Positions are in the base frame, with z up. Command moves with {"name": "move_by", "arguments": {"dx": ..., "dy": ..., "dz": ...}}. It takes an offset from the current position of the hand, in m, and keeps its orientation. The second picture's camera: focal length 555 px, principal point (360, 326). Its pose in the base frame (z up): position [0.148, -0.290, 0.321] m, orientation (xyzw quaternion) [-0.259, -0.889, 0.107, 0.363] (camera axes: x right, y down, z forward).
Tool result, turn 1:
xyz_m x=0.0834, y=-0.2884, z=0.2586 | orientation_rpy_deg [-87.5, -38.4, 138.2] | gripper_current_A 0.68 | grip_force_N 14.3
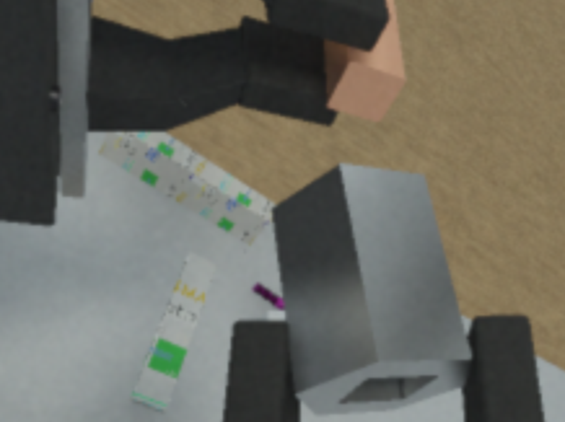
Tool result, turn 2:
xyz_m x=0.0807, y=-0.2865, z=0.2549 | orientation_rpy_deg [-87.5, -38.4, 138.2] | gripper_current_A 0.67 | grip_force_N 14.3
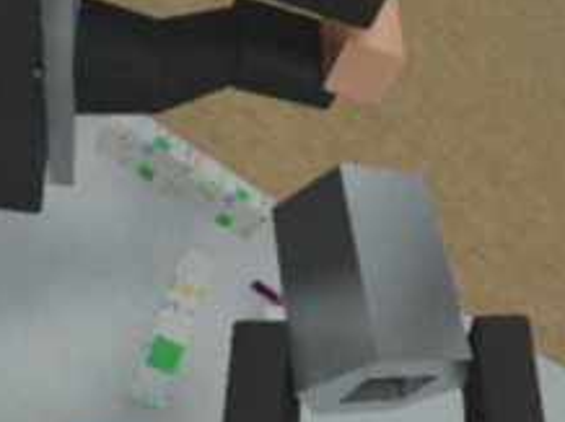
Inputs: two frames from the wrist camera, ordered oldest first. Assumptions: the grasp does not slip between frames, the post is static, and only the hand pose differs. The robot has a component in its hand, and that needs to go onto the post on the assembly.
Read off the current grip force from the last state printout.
14.3 N
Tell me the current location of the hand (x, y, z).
x=0.0807, y=-0.2865, z=0.2549
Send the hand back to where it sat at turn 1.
{"name": "move_by", "arguments": {"dx": 0.0027, "dy": -0.0019, "dz": 0.0037}}
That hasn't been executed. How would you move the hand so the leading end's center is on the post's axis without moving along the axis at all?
{"name": "move_by", "arguments": {"dx": -0.0007, "dy": 0.0006, "dz": 0.0060}}
